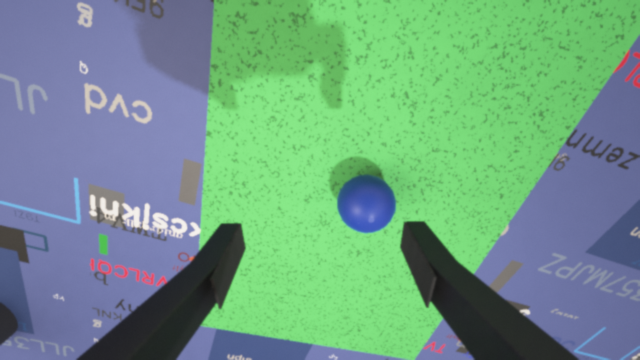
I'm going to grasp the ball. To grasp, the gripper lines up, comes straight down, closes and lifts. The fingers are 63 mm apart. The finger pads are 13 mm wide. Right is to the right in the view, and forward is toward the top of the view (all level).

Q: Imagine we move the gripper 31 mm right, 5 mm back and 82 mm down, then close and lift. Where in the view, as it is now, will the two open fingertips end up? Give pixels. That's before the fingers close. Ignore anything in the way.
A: (321, 169) and (410, 168)

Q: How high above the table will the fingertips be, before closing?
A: 28 mm

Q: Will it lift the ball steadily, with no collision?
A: No.
